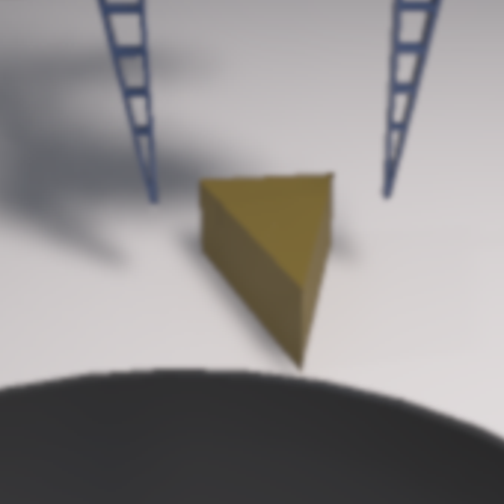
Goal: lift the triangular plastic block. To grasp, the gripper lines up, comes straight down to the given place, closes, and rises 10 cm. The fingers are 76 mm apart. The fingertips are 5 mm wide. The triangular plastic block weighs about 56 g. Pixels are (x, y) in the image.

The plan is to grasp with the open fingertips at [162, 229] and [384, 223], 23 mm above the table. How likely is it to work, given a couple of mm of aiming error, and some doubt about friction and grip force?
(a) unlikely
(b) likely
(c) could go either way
b
